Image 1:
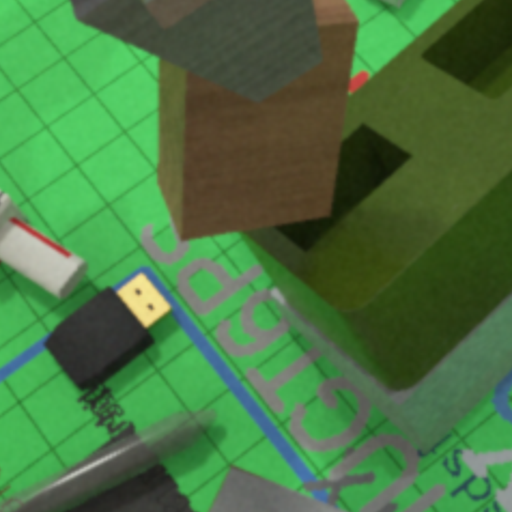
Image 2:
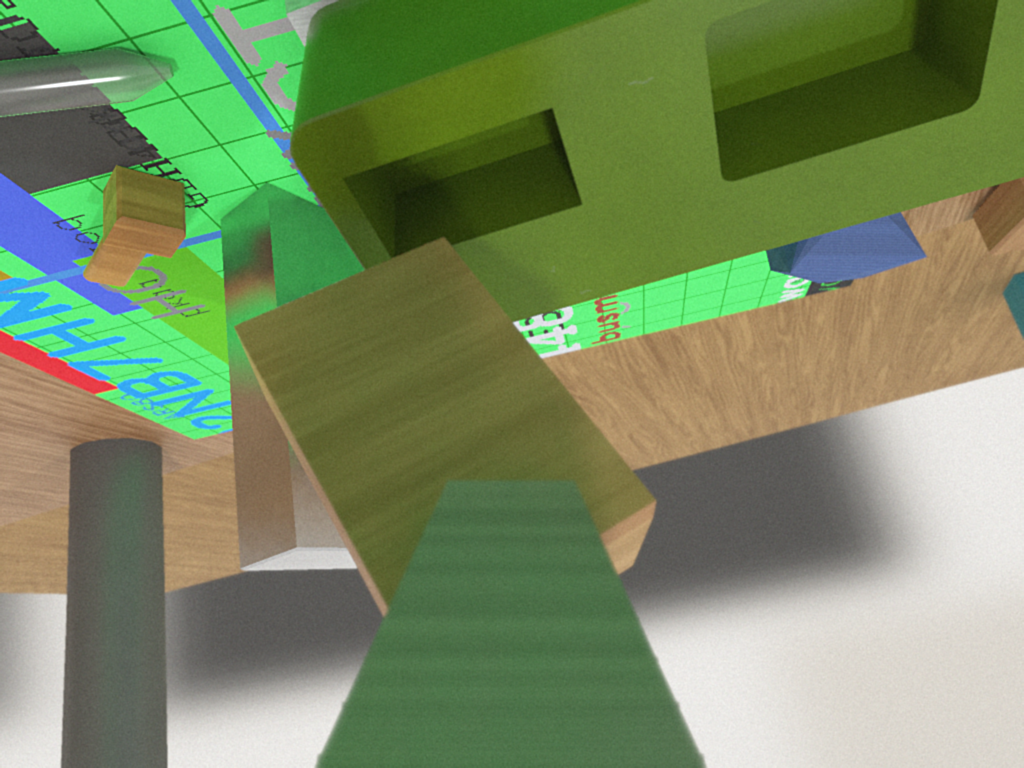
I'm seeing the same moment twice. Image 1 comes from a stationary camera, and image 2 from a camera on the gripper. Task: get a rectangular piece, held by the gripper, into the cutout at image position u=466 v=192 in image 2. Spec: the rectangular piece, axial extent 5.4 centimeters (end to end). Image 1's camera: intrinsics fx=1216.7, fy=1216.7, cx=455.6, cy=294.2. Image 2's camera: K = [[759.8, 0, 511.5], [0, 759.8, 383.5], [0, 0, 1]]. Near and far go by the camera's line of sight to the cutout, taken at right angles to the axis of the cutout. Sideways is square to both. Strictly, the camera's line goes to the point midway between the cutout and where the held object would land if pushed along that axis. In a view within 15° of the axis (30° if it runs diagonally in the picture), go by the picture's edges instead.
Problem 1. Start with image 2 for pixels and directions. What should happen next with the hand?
Swing the rectangular piece's rear end 27.7 deg left, pivoting on its tip. Twist it 17.7 deg counterclockwise, as seen from its rear end. Move the rectangular piece 19 mm right and 11 mm to the near side. Then slide it straight in.
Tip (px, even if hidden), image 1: (243, 203)
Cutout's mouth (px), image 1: (335, 185)
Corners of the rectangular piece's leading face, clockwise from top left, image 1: (164, 190), (298, 169), (322, 216), (184, 240)
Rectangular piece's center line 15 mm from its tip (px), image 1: (247, 152)
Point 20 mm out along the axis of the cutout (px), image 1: (303, 130)
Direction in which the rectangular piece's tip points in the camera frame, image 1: [-0.18, 0.67, 0.72]
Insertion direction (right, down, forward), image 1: [0.28, 0.56, 0.78]
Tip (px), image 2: (349, 314)
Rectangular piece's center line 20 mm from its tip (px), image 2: (410, 405)
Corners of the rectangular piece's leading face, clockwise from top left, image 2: (241, 322), (433, 240), (439, 307), (268, 385)
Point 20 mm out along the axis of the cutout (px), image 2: (473, 276)
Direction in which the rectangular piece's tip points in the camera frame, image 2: [-0.54, -0.70, 0.47]
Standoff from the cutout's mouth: 17 mm
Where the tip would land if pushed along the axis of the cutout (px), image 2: (354, 240)
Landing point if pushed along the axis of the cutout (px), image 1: (274, 249)
